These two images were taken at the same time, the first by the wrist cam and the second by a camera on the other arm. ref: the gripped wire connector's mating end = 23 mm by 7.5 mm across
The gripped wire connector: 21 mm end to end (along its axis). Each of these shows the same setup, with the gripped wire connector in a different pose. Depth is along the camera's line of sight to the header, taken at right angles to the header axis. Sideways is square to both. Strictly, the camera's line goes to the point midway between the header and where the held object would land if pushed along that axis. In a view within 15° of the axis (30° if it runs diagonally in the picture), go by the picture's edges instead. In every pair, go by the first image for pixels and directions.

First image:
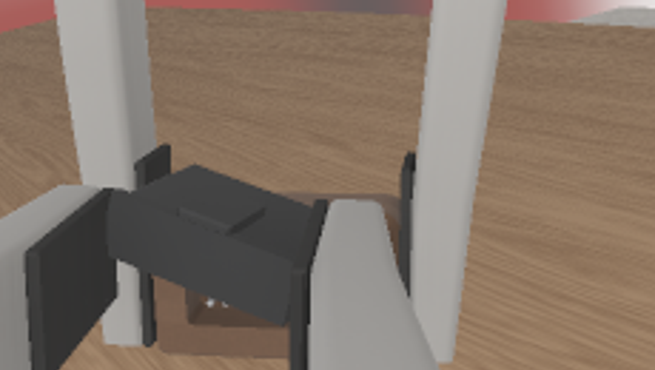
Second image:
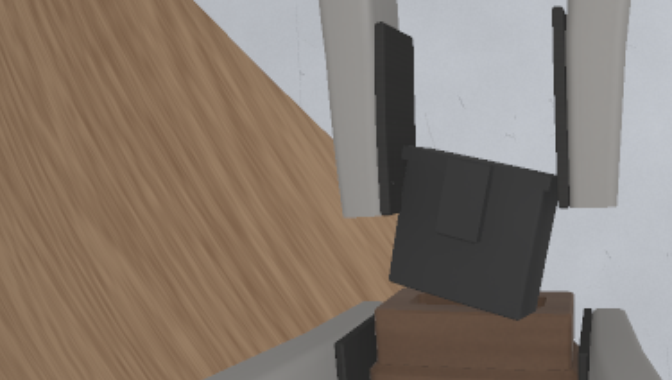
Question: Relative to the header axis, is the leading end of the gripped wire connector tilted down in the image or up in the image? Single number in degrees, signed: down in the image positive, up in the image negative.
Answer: 0
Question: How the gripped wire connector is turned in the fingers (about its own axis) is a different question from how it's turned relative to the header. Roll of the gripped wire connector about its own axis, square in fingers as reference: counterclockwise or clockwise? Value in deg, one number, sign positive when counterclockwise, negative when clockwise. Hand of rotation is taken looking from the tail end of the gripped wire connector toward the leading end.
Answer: -13
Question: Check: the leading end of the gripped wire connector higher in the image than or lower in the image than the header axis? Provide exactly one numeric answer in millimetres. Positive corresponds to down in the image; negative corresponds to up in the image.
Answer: -13.4
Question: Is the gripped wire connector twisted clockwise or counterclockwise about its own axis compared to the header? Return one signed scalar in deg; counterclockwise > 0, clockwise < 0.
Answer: -16
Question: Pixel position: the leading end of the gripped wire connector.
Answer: (261, 215)
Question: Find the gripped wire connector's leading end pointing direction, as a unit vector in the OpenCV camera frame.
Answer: [0.23, -0.18, 0.96]

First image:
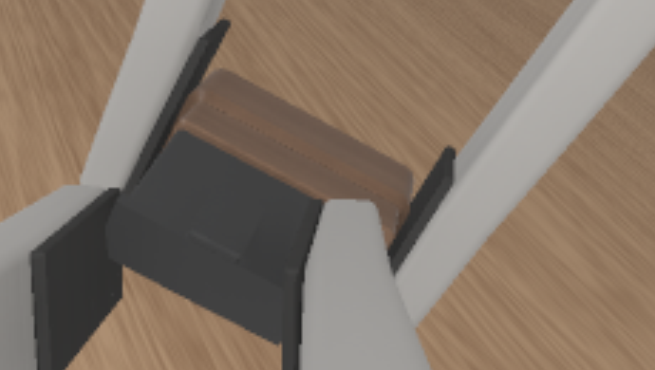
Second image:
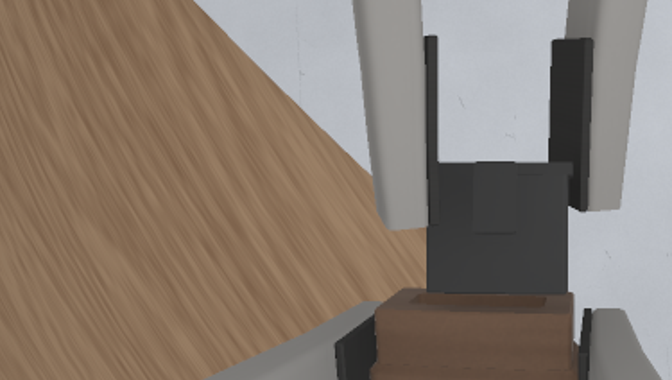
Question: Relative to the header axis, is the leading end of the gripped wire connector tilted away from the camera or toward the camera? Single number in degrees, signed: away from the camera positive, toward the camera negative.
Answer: -9
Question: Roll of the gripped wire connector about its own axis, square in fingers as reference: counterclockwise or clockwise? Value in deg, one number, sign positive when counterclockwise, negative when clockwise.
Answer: -25
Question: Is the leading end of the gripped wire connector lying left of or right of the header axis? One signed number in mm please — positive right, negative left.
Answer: -4.4
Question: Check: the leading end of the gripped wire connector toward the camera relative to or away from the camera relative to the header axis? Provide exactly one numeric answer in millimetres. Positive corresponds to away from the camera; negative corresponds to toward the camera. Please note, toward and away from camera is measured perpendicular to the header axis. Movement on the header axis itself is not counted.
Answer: -5.6
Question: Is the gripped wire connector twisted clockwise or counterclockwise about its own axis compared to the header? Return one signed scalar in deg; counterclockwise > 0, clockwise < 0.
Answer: 0
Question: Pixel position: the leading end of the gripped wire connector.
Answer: (245, 187)
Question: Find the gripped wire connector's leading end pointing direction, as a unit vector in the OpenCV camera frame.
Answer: [0.12, -0.45, 0.89]

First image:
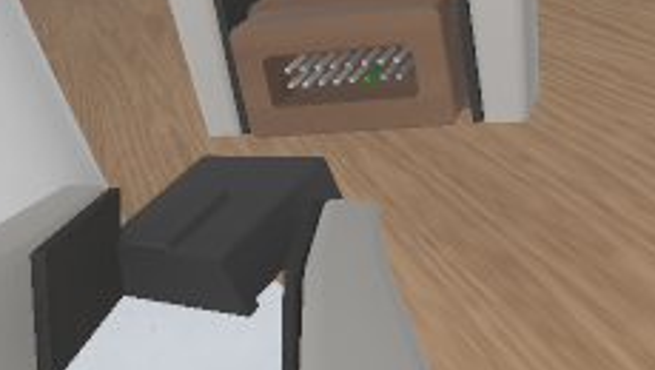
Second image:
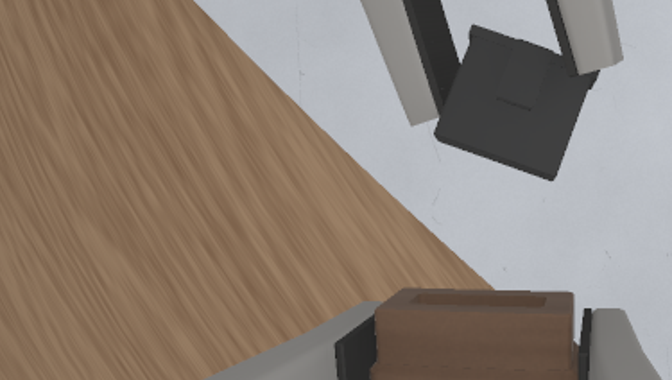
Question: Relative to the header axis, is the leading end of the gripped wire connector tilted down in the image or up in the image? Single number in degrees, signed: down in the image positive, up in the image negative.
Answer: -13
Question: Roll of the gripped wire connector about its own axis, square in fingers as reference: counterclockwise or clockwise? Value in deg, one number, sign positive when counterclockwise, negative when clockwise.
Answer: 26
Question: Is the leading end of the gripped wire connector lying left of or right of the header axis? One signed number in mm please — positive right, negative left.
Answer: -1.0
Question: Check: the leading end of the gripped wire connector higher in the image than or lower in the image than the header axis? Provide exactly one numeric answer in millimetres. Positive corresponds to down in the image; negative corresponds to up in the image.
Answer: 5.7
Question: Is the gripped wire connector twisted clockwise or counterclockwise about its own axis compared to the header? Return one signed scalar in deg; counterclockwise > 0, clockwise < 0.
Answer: 6
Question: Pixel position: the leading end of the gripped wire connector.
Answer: (271, 179)
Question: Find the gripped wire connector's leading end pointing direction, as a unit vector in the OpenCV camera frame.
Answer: [0.51, -0.54, 0.67]

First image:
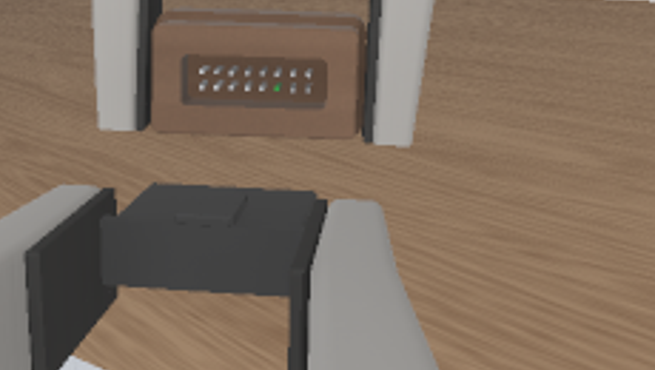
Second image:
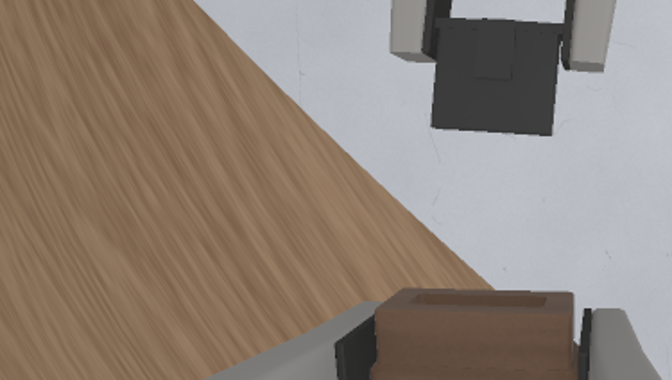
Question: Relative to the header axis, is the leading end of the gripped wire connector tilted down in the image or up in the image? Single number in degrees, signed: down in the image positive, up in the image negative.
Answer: 0
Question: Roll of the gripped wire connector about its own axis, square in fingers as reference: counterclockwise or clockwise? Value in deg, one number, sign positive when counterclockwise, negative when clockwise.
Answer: 0
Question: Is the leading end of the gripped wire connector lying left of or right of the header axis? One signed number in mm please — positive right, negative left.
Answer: -0.9
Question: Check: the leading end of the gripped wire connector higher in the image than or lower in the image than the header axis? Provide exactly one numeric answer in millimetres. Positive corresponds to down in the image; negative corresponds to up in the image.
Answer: 14.2
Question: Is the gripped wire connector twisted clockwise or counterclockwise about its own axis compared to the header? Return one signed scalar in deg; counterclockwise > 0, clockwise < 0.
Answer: 0
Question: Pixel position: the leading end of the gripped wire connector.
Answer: (232, 213)
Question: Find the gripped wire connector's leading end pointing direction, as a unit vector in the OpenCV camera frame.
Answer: [-0.01, -0.19, 0.98]

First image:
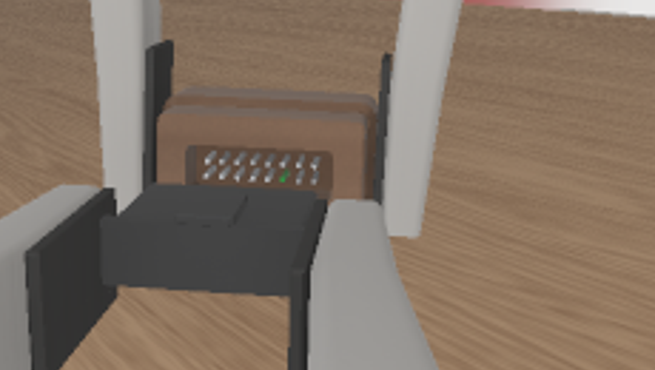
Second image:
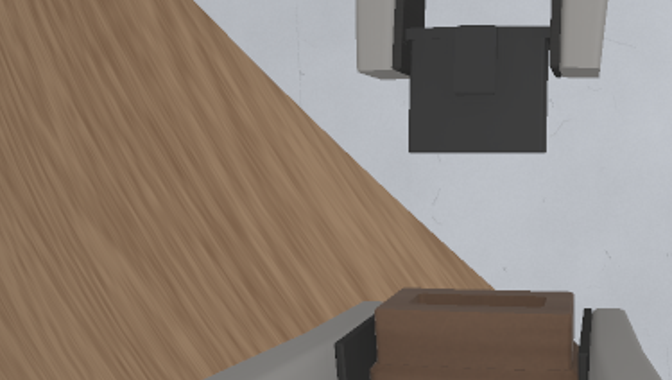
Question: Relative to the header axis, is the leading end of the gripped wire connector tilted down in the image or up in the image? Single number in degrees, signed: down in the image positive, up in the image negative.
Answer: 0
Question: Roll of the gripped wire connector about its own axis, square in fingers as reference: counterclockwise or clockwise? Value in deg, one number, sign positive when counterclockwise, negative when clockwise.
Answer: 0
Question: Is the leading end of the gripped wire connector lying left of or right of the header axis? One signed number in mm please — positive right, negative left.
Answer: 0.0
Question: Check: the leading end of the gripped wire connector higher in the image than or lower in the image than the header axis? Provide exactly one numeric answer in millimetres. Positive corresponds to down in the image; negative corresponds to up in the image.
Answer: 0.0
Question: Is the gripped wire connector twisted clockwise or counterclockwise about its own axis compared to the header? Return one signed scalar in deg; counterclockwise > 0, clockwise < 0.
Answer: 0
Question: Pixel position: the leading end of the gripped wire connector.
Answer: (232, 213)
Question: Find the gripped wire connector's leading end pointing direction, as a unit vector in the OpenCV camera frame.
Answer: [-0.01, -0.19, 0.98]
